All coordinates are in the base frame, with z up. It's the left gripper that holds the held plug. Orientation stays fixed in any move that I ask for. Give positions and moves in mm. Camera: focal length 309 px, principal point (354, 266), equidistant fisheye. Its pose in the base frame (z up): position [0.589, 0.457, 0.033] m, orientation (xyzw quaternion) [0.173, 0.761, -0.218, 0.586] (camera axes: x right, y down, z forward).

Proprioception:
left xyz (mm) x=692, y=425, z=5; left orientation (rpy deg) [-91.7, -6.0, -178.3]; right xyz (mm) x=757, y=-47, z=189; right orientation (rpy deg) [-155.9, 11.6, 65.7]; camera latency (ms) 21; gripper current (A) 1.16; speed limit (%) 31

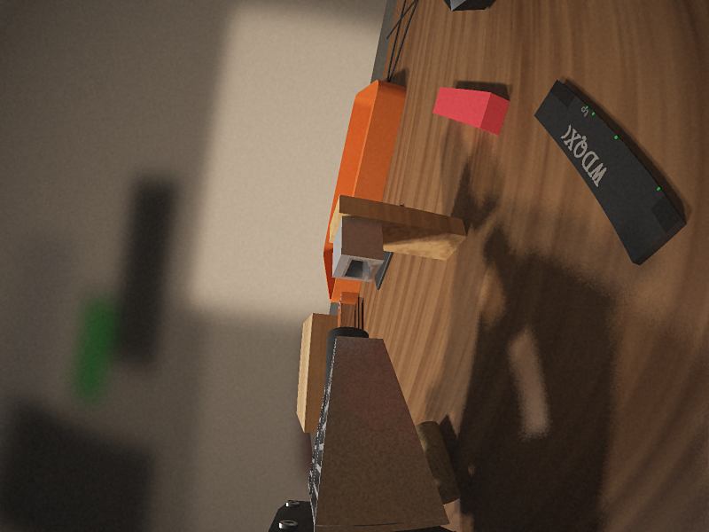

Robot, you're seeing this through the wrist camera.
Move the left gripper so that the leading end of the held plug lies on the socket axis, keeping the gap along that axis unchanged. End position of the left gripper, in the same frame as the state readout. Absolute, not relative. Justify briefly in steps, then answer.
Now at x=692, y=425, z=5
Move by x=-5, y=0, z=-2
x: 692 - 5 = 687
y: 425 + 0 = 425
z: 5 - 2 = 3
Final answer: x=687, y=425, z=3

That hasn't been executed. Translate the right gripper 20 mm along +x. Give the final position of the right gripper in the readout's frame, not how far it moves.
x=777, y=-47, z=189
